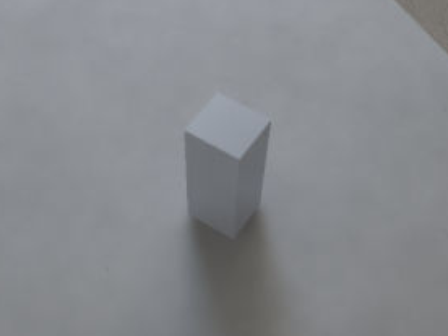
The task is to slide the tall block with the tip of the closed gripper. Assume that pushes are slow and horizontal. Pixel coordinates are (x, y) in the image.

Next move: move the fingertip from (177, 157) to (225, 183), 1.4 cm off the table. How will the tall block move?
It slides, and turns clockwise by about 40° (seen from above).
